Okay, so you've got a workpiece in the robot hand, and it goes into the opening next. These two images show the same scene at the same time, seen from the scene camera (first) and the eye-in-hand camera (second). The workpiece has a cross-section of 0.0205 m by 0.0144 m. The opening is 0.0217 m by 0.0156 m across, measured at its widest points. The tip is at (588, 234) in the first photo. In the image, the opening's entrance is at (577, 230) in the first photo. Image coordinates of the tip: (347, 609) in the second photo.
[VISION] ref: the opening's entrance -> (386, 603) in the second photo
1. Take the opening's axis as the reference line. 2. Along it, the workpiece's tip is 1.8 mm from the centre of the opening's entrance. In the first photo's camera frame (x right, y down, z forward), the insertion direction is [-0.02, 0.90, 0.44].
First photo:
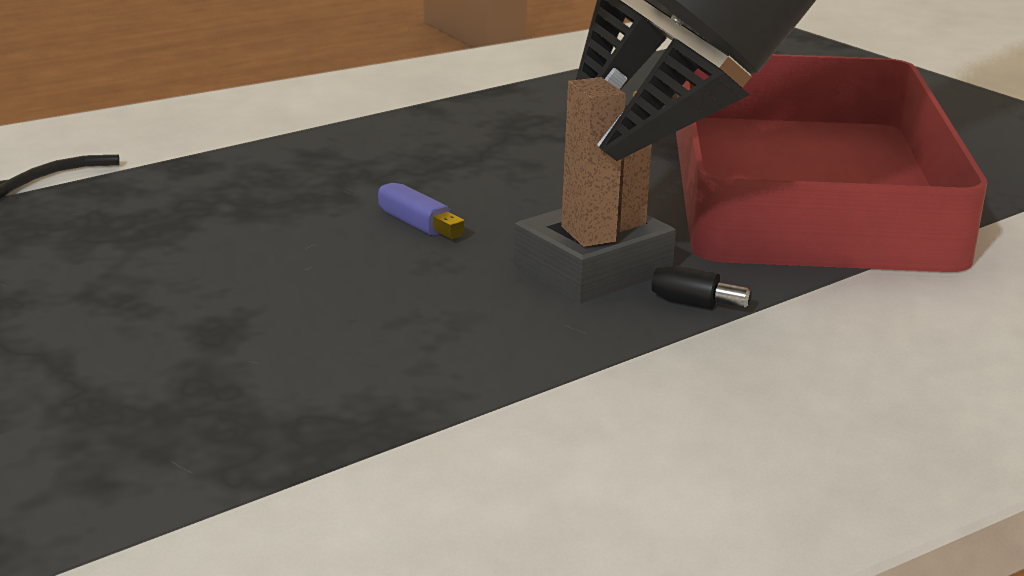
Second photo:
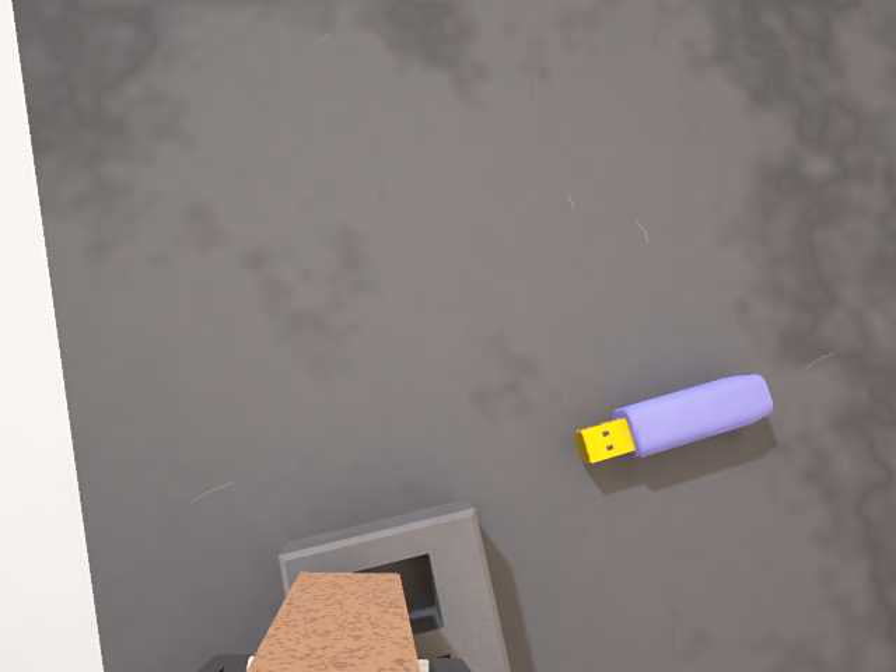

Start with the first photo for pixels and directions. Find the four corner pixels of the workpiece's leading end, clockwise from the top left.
(561, 226), (593, 221), (615, 241), (583, 247)
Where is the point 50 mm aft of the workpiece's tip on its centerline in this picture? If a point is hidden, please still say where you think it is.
(594, 116)
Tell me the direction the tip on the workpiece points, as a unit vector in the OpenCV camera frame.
[-0.03, 0.89, 0.45]
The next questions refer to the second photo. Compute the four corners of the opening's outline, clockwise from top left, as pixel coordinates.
(328, 578), (428, 553), (444, 627), (342, 655)
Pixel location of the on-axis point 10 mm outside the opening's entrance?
(388, 615)
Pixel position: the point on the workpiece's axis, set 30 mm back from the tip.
(341, 656)
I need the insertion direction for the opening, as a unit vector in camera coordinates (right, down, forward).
[-0.13, 0.15, 0.98]
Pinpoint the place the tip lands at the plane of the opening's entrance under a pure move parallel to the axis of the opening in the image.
(348, 606)
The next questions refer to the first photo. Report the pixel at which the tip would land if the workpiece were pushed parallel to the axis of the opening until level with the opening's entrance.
(588, 238)
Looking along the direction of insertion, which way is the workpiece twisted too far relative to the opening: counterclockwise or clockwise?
clockwise
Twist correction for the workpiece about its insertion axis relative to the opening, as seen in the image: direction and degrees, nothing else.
counterclockwise 15°
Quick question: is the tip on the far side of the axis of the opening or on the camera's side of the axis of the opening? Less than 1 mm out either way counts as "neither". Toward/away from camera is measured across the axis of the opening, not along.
camera's side
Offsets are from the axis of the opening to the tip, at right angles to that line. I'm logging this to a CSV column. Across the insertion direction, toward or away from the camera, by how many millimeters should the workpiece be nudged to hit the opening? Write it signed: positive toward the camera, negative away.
-6.7
